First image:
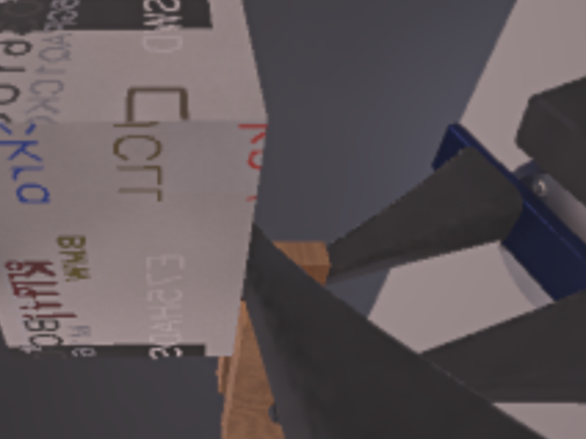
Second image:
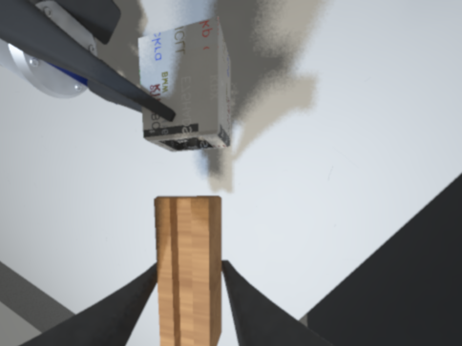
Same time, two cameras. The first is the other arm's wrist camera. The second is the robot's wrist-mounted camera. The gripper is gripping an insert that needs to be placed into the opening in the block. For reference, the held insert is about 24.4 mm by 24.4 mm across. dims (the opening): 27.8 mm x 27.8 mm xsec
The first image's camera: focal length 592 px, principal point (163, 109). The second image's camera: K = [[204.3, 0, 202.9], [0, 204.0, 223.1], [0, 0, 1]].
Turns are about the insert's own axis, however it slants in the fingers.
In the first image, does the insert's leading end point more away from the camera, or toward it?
Toward

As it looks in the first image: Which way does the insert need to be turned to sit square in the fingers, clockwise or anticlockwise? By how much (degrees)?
Anticlockwise, 17 degrees

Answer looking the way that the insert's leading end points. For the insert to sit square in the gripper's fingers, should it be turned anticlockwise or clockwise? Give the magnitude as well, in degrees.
Clockwise, 17 degrees
